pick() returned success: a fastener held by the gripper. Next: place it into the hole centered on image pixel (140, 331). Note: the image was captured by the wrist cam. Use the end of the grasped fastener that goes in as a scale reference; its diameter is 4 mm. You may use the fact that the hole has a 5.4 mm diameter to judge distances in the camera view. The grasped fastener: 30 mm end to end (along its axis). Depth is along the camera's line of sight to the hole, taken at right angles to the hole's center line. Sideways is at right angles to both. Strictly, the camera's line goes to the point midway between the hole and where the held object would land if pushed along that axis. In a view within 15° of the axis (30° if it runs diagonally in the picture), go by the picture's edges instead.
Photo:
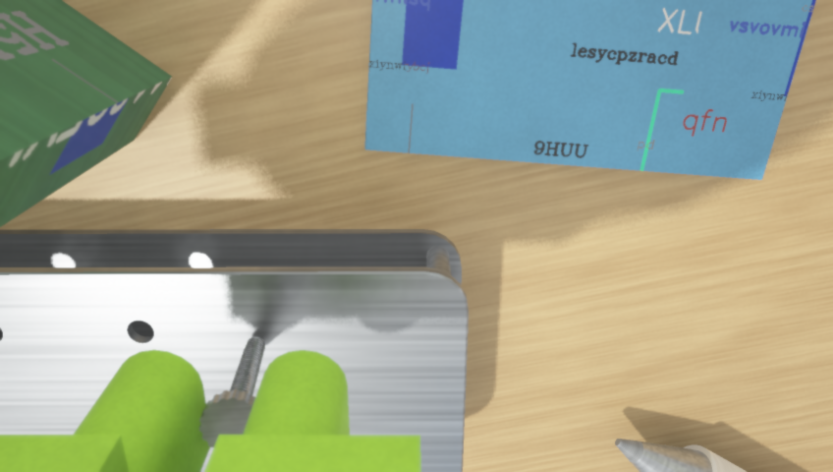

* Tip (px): [255, 345]
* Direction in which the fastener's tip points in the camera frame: [-0.12, -0.24, 0.96]
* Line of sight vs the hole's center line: 38 degrees
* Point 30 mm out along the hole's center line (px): [67, 432]
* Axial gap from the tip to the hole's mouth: 1.7 mm
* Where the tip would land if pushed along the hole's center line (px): [257, 340]

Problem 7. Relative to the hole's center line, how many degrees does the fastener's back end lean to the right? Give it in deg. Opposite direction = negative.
1

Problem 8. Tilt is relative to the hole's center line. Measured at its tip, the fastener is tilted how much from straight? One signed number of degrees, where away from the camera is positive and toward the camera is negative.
+11°
